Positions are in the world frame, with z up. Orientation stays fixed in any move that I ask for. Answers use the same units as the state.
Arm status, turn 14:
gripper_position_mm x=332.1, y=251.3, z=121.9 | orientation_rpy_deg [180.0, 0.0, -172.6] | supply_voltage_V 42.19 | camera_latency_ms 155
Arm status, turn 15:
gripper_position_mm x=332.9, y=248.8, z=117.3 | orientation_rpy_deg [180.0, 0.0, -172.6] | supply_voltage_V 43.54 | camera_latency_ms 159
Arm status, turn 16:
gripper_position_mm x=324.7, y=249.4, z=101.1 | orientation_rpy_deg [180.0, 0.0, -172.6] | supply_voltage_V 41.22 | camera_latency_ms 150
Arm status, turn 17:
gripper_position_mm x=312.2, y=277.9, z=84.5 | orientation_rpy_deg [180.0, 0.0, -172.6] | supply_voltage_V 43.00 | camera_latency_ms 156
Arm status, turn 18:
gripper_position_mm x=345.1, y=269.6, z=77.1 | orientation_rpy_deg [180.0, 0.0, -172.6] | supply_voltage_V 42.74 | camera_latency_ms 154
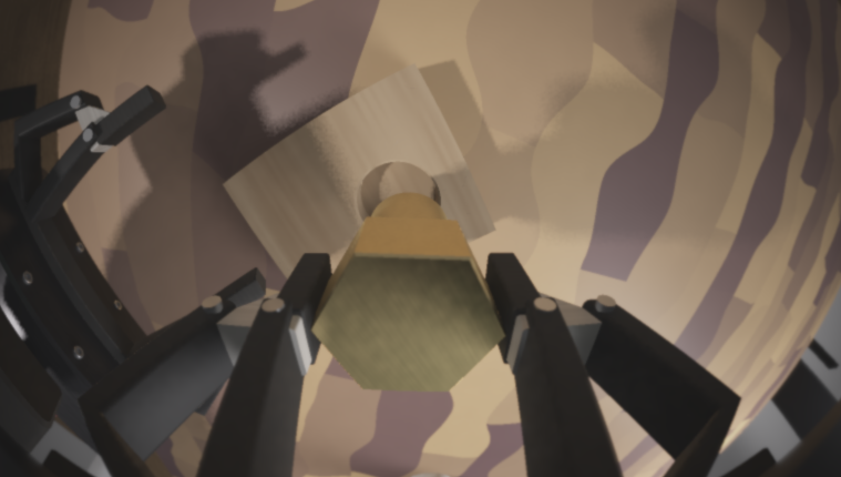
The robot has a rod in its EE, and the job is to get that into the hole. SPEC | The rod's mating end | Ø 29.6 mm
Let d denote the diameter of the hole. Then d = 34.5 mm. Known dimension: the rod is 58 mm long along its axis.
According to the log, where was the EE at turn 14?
x=332.1, y=251.3, z=121.9
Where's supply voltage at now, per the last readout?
42.74 V
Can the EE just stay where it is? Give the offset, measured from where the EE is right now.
x=0.0, y=0.0, z=0.0
